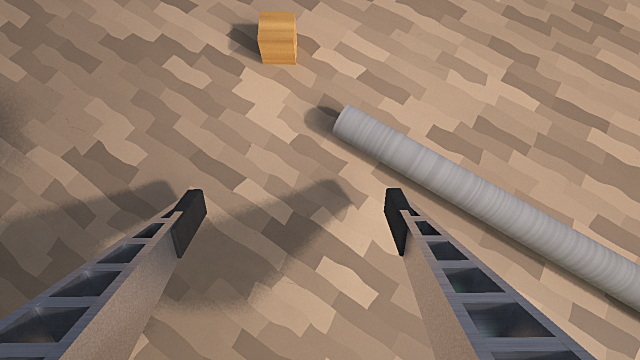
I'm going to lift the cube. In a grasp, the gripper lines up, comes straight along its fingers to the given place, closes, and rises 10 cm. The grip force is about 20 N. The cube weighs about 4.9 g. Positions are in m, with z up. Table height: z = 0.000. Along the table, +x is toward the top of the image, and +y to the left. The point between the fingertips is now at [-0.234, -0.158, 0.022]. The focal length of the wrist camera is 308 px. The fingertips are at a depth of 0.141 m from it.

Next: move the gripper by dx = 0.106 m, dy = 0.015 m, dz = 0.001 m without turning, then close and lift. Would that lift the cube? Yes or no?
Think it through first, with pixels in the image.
Open fingertips: [200, 16] and [346, 16]
Their height above the table: 0.022 m
Way in: clear.
The fingers overlap it by 0.002 m from their tips.
Width at the pads: 0.019 m
Once gripped, the pads press on it head-on.
Weight: about 4.9 g
Center of mass: [278, 39]
The pads can hold that.
Answer: Yes

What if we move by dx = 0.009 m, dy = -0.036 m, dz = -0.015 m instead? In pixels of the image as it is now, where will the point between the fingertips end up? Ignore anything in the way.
[368, 190]
